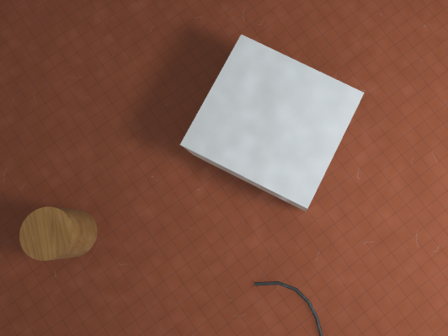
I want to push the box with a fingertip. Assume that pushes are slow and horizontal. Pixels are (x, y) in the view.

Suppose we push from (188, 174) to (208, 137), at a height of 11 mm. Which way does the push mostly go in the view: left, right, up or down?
up

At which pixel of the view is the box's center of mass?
(274, 125)

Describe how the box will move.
It slides, and turns clockwise by about 15° (seen from above).
